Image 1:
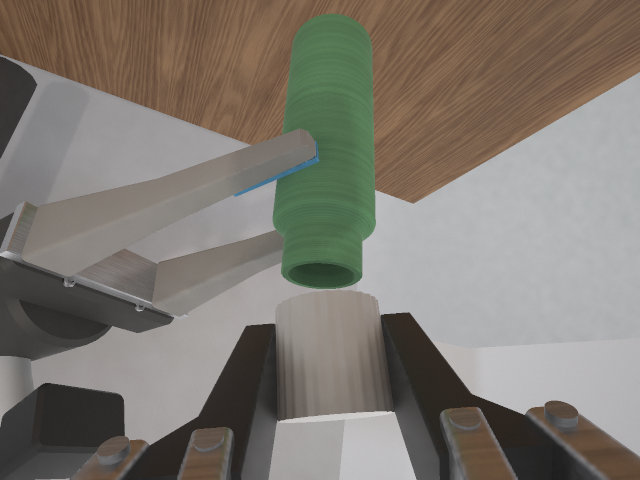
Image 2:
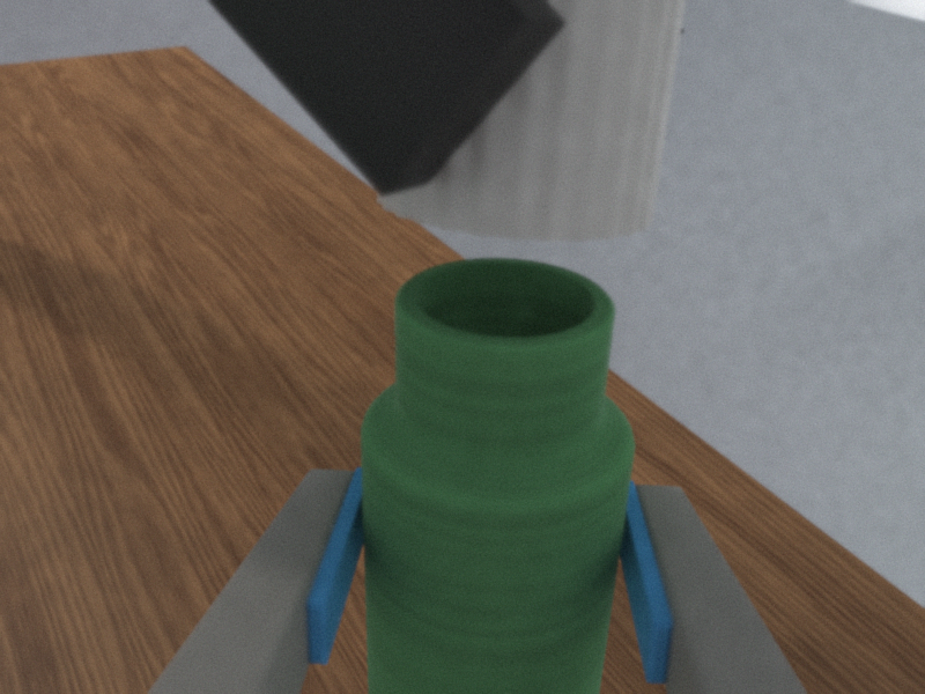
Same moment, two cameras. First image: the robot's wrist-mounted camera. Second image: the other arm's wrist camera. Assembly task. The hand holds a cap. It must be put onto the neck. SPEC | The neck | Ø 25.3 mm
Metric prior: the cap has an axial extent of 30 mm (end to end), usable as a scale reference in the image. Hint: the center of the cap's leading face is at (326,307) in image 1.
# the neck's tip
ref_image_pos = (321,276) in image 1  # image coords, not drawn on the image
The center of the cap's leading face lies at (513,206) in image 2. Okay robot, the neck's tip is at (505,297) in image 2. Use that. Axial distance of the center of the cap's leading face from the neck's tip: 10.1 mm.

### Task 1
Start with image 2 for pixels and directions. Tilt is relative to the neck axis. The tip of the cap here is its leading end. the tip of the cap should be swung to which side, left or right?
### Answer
right
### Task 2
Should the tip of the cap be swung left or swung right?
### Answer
It should be swung right.
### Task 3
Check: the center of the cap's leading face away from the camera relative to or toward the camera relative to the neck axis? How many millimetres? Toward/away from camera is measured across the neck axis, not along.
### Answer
Away, 2 mm
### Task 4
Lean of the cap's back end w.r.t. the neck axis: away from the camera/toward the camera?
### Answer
Away
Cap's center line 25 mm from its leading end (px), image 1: (334,398)
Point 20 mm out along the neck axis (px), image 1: (318,341)
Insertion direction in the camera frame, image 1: [0.05, -0.90, 0.44]
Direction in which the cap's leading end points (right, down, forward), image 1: [-0.07, -0.88, 0.46]
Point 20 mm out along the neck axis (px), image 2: (515,122)
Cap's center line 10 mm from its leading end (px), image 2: (522,114)
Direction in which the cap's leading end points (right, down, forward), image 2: [-0.07, 0.93, 0.36]
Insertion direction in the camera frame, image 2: [-0.03, 0.89, 0.46]
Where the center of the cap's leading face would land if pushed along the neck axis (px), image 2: (508,290)
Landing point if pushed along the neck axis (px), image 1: (328,275)
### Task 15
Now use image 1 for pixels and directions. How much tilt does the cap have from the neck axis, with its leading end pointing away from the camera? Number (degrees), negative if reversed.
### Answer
1
